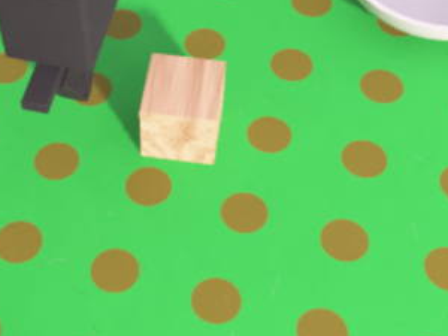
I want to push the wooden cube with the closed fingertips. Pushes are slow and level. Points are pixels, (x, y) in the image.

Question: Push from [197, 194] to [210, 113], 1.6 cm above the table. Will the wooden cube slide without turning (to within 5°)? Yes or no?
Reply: No
